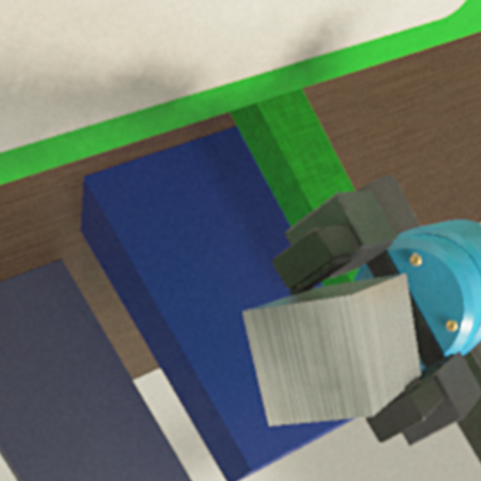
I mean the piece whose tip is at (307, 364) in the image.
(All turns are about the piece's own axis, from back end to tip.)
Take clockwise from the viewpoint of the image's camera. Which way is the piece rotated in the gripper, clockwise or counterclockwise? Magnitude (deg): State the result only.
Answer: Clockwise, 22.4°

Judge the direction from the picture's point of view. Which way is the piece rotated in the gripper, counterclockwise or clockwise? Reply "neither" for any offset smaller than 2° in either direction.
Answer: Clockwise

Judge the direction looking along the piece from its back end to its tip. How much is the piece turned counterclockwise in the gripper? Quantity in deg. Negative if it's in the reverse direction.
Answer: +22.4

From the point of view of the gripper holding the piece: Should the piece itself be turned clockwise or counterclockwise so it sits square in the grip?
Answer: Clockwise
